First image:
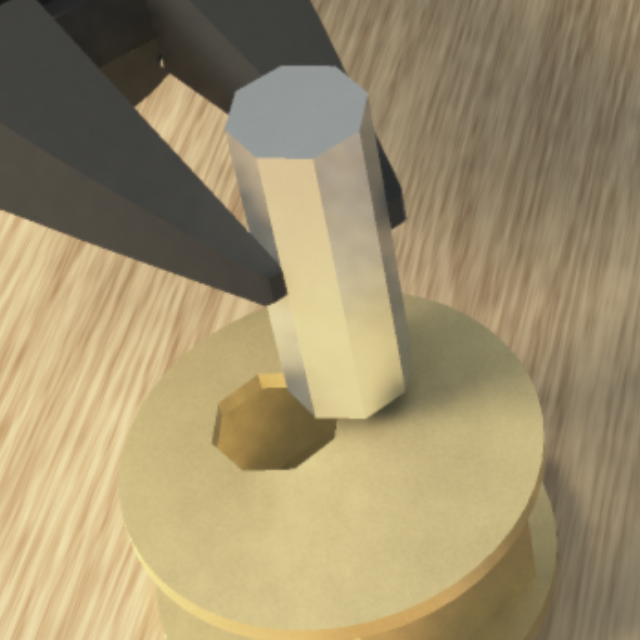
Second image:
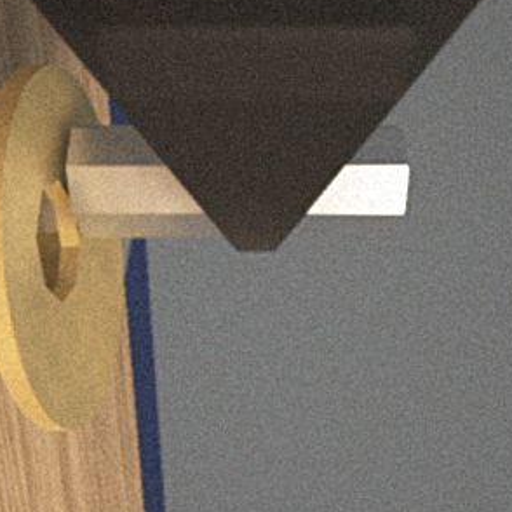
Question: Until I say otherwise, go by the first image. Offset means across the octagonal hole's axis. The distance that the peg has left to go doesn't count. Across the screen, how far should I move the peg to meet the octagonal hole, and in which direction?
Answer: 17.9 mm to the left

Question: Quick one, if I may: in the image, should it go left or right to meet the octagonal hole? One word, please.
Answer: left

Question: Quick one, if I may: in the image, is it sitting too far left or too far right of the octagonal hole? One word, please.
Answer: right

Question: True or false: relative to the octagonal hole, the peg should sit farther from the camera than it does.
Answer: False

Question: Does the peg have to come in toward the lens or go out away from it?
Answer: in
